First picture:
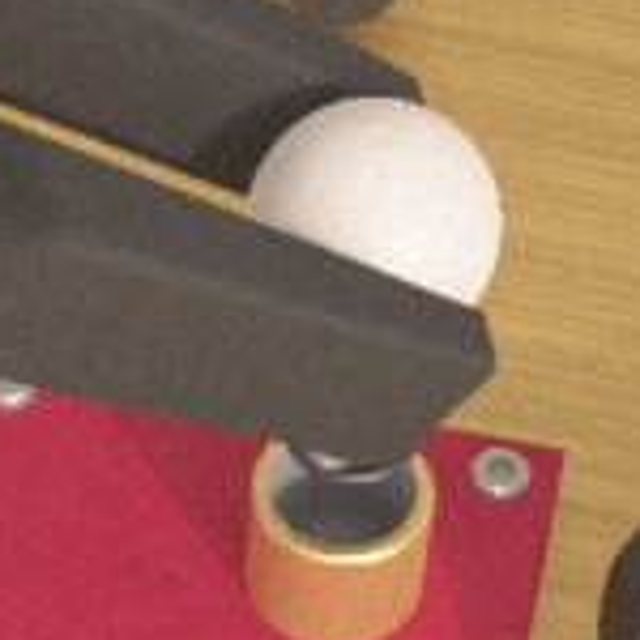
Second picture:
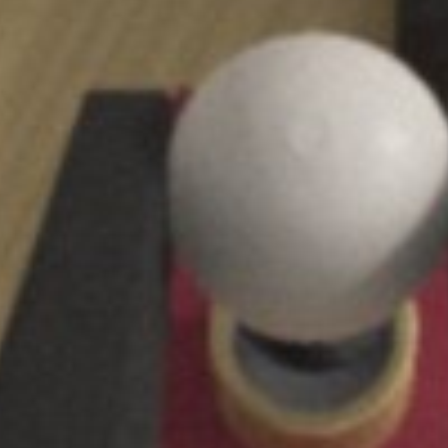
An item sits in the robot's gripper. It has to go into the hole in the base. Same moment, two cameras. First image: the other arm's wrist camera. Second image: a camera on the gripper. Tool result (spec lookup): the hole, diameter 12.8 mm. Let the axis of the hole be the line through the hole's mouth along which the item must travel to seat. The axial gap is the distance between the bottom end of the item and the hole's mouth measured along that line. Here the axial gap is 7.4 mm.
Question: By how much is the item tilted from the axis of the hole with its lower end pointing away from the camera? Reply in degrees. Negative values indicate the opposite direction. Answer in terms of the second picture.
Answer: 0
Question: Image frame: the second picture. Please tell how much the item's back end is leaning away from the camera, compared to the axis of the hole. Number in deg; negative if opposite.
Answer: 0
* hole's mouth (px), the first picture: [342, 486]
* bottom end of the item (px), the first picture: [351, 431]
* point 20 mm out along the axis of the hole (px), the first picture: [358, 332]
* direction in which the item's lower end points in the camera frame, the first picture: [0.03, 0.56, 0.83]
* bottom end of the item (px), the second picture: [312, 293]
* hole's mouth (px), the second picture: [312, 325]
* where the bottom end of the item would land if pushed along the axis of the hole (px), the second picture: [313, 322]
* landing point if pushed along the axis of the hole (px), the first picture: [345, 486]
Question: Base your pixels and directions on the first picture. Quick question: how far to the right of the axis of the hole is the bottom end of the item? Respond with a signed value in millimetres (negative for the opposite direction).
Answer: 0.2
